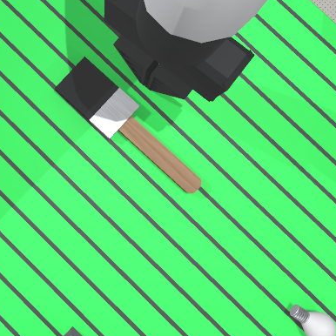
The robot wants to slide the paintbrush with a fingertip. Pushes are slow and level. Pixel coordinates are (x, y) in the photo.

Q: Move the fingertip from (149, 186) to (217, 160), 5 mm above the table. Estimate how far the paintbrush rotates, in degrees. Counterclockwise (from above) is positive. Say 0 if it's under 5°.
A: 25
